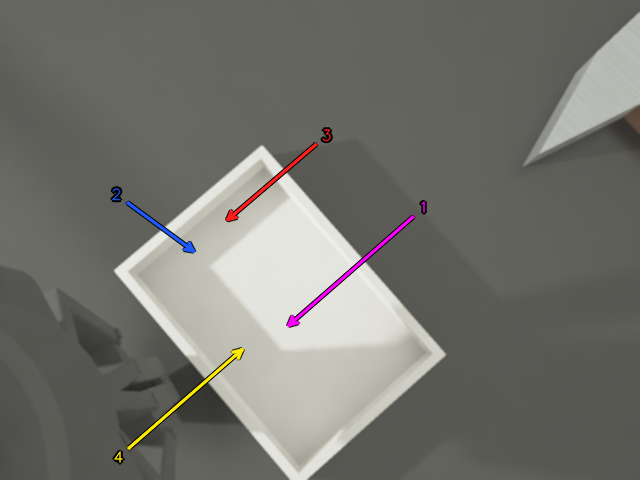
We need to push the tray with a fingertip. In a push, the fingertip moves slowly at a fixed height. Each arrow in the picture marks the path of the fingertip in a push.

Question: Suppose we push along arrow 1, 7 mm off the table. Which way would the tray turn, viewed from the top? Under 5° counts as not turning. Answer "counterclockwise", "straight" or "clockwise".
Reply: clockwise

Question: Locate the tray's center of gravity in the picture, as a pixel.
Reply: [280, 313]
